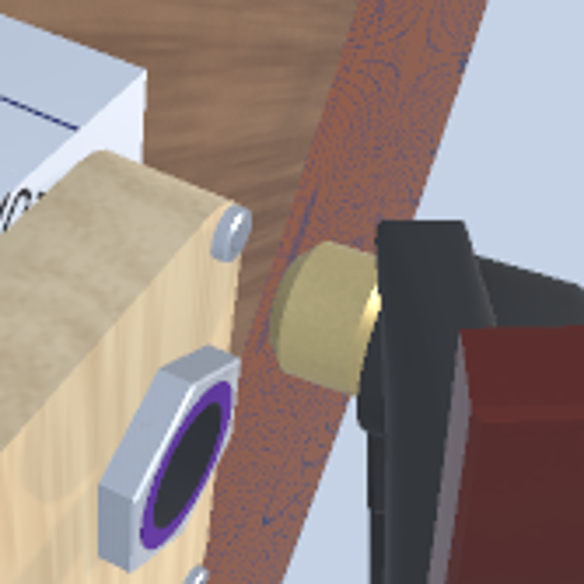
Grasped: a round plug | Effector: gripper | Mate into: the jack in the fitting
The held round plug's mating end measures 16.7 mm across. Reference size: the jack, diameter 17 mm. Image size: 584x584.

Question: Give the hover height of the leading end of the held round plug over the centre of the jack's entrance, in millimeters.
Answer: 3.0 mm
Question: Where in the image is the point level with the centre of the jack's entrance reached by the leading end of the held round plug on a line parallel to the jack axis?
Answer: (268, 292)
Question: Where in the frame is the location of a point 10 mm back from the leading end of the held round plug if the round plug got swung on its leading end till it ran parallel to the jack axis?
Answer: (365, 332)
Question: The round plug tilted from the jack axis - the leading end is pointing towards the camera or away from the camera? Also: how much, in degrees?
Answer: Away, 5°
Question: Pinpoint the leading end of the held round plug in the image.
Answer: (290, 301)
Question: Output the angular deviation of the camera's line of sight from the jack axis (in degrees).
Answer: 75°
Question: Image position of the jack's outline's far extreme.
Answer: (206, 468)
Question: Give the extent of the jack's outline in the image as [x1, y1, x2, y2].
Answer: [152, 402, 221, 529]
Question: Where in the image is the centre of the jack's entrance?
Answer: (188, 466)
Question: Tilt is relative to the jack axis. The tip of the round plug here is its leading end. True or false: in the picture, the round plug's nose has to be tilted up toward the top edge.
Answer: True
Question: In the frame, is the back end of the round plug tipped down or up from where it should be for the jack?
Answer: up
